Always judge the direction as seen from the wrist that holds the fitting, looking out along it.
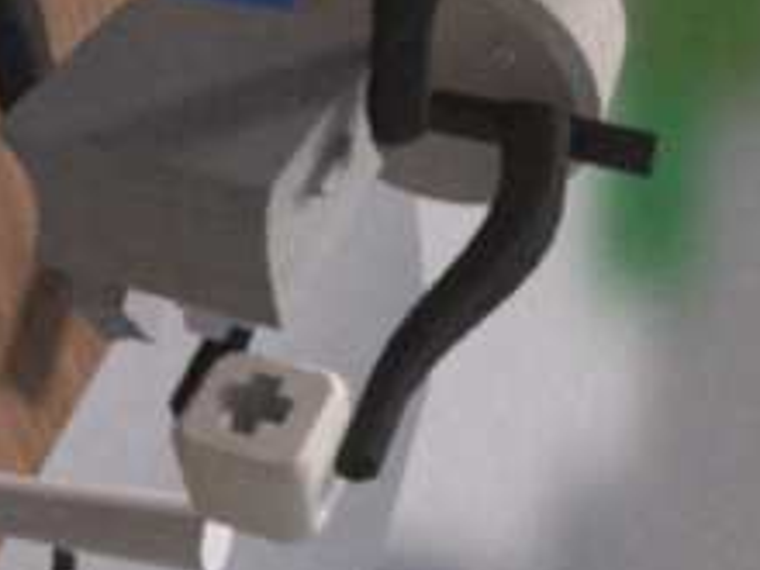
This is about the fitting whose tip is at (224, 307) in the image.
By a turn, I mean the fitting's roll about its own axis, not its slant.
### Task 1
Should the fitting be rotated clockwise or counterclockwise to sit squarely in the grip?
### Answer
Counterclockwise
